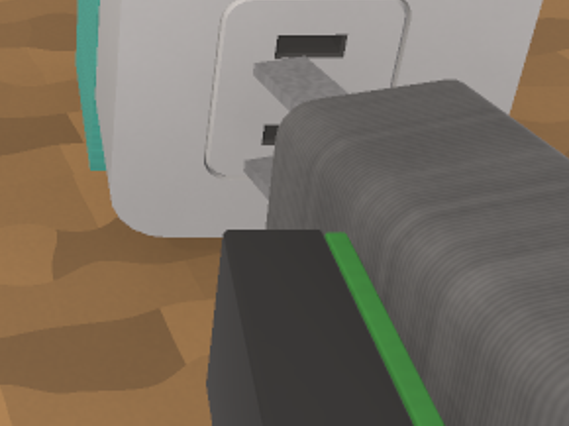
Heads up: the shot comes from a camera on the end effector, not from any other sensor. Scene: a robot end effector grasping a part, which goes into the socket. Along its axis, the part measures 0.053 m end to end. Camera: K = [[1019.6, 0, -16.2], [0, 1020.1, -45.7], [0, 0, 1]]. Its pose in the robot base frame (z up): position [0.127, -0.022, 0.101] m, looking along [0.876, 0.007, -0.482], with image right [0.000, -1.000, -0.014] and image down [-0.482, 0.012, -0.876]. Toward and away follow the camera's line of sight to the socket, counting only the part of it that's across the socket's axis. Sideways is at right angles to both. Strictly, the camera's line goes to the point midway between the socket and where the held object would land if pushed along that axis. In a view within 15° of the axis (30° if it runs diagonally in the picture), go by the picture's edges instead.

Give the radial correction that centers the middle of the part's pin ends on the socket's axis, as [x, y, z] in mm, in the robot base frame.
[0.0, -4.4, 0.4]

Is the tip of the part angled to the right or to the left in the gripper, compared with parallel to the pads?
left

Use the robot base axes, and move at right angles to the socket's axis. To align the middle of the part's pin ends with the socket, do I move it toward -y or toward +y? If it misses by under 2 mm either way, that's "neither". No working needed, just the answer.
-y

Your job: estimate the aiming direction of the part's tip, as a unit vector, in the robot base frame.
[0.96, 0.24, -0.11]

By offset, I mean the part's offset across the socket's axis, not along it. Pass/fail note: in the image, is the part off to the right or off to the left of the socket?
Off to the left

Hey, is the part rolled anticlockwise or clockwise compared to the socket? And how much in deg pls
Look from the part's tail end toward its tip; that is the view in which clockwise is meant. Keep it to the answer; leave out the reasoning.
clockwise, 1°

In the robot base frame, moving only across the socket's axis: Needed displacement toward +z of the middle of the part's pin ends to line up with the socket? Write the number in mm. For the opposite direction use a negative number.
0.4

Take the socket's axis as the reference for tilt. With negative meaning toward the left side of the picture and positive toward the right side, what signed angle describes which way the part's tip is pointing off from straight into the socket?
-15°

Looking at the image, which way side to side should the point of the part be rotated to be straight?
Right

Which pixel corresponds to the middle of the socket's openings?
(303, 91)

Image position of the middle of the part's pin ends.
(272, 113)

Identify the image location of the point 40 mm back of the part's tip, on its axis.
(522, 367)

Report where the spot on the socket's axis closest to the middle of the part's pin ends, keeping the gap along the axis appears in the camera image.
(311, 109)

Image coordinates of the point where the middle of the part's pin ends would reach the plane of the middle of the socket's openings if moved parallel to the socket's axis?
(265, 95)
